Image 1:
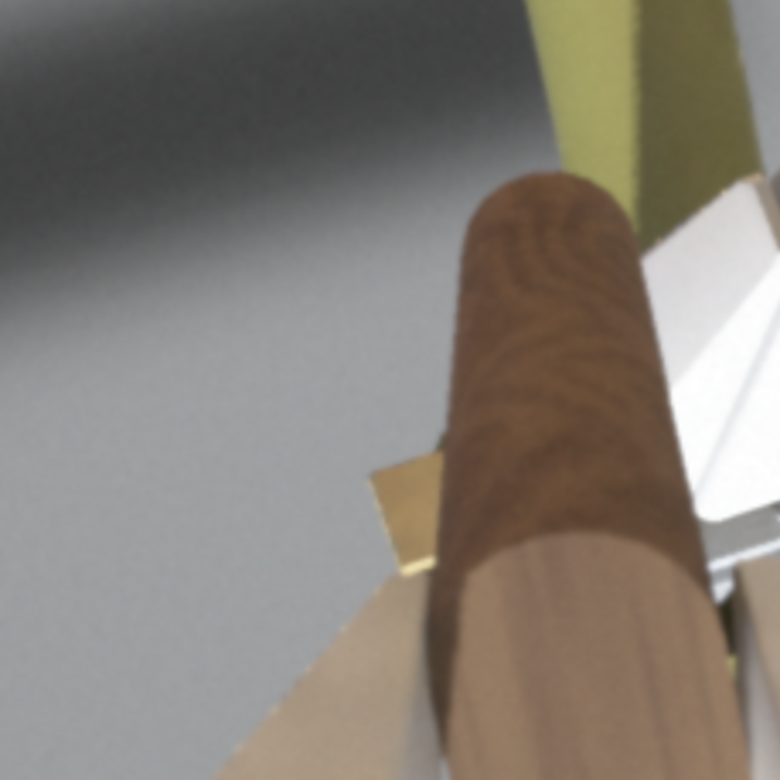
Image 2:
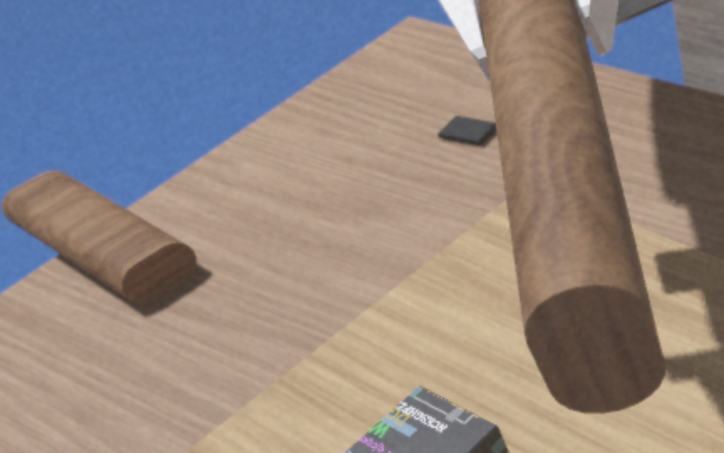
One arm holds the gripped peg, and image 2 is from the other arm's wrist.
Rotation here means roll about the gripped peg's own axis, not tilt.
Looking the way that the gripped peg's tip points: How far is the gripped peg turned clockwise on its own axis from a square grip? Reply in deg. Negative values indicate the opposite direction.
-8.8
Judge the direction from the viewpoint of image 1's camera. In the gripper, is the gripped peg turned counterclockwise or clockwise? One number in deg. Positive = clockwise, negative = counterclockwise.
-8.8
